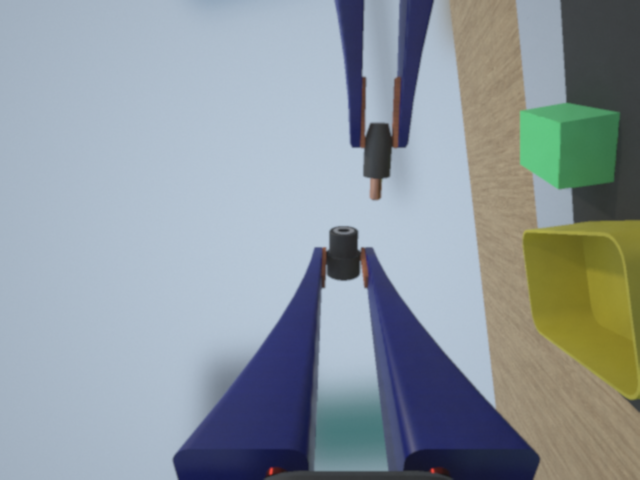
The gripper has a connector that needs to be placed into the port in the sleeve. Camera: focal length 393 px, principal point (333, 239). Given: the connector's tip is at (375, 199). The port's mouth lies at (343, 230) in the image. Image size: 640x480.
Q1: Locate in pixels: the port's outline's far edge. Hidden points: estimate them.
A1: (344, 228)
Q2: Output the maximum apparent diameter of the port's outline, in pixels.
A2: 12
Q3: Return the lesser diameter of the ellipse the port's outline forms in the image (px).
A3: 4
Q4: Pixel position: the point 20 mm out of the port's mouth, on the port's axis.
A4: (344, 191)
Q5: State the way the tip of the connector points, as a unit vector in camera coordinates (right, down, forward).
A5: [-0.01, 0.93, 0.37]
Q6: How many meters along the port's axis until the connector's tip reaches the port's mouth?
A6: 0.019 m
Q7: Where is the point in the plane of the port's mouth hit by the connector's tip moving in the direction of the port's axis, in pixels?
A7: (373, 238)
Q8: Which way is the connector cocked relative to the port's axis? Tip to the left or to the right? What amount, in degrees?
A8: 1° left
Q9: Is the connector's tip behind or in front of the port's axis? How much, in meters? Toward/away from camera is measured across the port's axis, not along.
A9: 0.010 m in front
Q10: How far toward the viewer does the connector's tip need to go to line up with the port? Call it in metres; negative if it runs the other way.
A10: -0.010
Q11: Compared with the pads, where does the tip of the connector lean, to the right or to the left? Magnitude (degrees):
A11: 1° left
